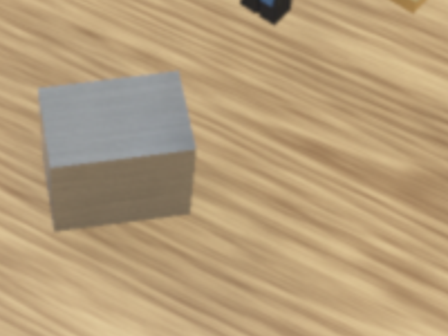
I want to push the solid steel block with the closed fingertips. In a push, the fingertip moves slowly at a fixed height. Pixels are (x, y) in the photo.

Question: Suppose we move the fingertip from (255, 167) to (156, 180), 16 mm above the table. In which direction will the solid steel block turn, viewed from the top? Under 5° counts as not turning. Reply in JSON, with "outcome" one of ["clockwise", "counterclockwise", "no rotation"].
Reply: {"outcome": "clockwise"}
